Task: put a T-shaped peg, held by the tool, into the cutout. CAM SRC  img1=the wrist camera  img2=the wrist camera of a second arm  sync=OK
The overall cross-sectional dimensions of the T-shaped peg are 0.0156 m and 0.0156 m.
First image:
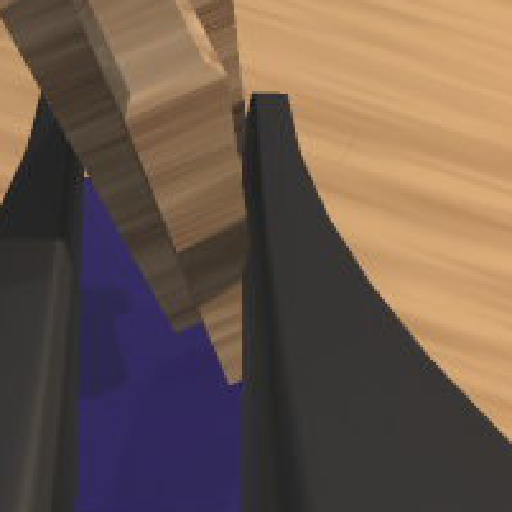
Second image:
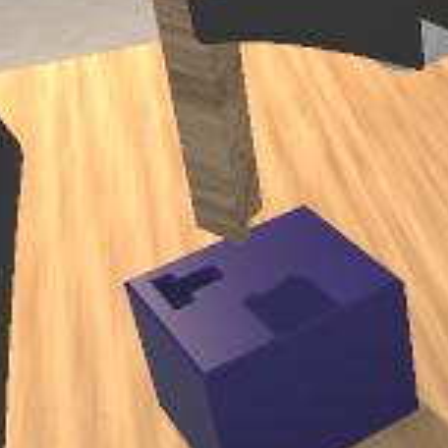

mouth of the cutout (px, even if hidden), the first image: (219, 252)
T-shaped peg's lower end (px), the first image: (228, 333)
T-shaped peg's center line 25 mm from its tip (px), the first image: (217, 295)
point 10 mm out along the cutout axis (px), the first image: (223, 236)
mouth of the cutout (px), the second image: (190, 282)
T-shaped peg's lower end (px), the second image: (236, 222)
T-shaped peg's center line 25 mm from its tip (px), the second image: (224, 149)
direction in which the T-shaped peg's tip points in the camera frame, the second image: [0.05, 0.79, 0.61]
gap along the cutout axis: 12 mm
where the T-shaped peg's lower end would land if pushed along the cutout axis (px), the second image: (244, 257)
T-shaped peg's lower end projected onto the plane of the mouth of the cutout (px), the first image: (223, 346)
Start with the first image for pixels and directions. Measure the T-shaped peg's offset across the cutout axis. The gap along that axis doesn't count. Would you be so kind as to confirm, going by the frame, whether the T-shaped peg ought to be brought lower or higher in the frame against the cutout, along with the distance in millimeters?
Higher, 17 mm
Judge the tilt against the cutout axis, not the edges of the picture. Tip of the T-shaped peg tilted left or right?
Right
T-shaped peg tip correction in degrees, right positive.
-8
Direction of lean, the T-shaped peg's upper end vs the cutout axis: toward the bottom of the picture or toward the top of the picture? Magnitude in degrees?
up, 1°
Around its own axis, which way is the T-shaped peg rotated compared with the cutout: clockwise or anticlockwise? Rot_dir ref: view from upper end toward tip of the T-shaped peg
anticlockwise
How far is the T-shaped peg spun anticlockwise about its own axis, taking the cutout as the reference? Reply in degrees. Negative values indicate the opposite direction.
23
